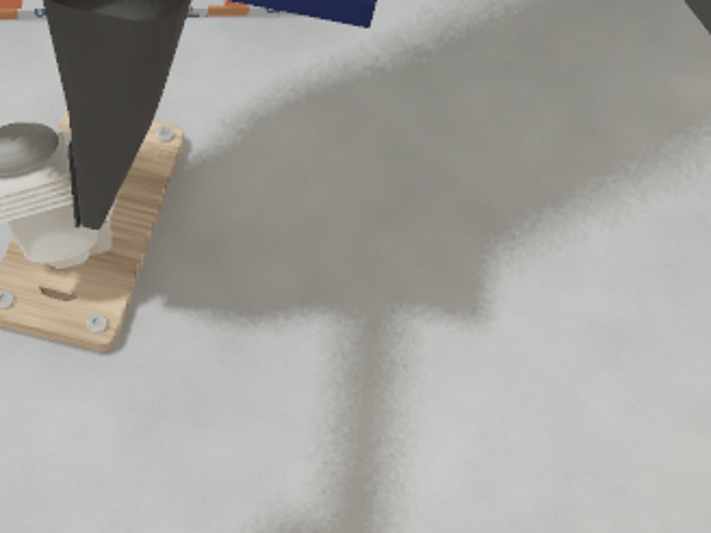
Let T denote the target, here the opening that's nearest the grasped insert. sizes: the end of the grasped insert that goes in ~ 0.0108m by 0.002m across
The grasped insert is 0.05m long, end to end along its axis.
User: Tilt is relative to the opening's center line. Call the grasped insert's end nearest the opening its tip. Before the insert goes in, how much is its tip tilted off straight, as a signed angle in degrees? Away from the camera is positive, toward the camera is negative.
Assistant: -6°

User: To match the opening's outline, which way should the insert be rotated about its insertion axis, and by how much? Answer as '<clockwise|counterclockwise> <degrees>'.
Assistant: clockwise 25

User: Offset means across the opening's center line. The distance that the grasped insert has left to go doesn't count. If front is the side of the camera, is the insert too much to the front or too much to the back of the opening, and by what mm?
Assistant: Too much to the front, 4.3 mm.

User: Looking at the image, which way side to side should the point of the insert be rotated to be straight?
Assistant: Left

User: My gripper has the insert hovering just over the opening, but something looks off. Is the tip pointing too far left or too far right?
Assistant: Too far right.

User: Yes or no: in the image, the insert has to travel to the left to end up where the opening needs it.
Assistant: Yes
